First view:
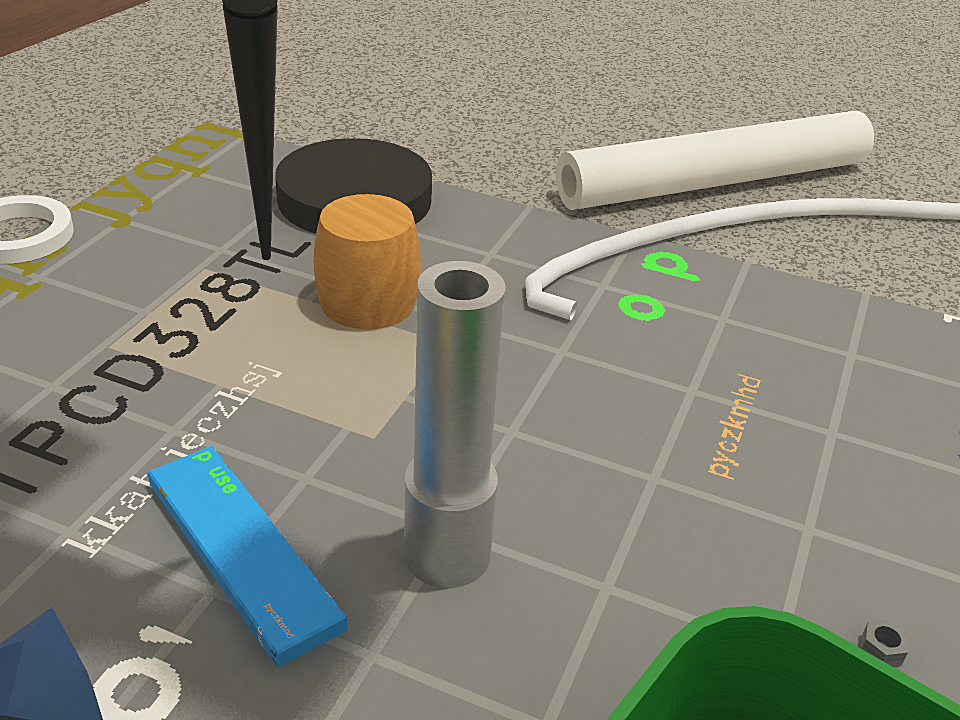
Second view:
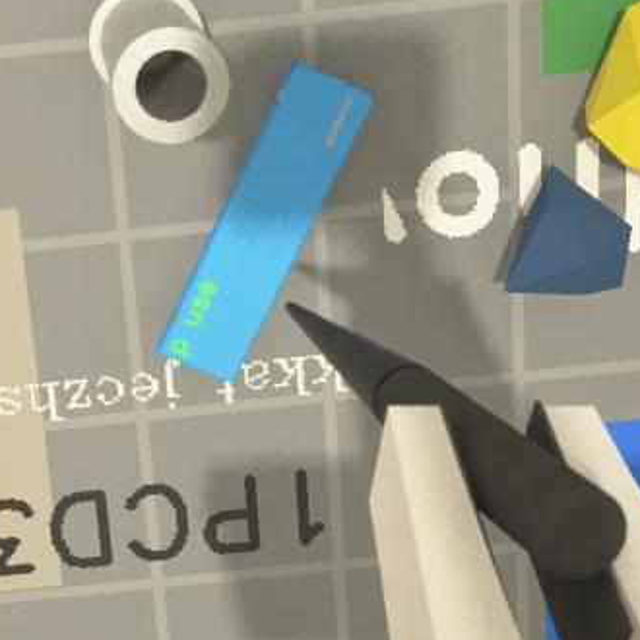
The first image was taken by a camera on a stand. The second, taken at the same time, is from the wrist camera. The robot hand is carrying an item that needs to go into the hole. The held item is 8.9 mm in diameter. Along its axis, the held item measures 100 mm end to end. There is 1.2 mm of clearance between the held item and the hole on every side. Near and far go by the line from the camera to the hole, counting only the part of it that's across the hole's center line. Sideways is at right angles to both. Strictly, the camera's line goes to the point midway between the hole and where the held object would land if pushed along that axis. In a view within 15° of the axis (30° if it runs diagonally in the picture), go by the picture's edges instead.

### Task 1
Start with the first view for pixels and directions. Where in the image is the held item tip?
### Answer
(266, 257)

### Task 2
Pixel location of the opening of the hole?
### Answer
(461, 284)

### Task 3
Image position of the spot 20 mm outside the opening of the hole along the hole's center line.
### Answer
(466, 199)

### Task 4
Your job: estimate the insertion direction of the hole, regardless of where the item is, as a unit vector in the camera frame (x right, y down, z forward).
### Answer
[-0.06, 0.79, 0.61]

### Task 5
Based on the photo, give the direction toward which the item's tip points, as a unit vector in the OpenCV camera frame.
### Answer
[-0.10, 0.70, 0.71]

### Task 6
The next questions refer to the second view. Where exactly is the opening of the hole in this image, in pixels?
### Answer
(171, 86)

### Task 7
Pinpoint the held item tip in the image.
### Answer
(290, 307)

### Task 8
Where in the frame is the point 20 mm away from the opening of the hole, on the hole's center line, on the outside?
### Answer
(183, 108)

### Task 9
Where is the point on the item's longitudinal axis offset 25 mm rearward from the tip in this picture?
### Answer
(336, 343)

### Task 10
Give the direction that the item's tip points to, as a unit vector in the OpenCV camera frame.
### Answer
[-0.10, -0.18, 0.98]

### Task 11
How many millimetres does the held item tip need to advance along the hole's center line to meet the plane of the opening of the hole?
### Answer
4 mm

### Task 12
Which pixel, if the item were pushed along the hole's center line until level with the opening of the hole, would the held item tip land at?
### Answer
(285, 299)

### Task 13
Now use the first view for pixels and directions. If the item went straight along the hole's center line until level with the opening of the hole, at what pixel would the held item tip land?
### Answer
(267, 274)

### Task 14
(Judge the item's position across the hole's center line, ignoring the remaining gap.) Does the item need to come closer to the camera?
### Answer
Yes.

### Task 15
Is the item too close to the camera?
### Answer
No.

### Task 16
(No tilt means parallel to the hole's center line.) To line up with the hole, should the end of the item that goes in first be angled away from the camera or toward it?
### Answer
toward
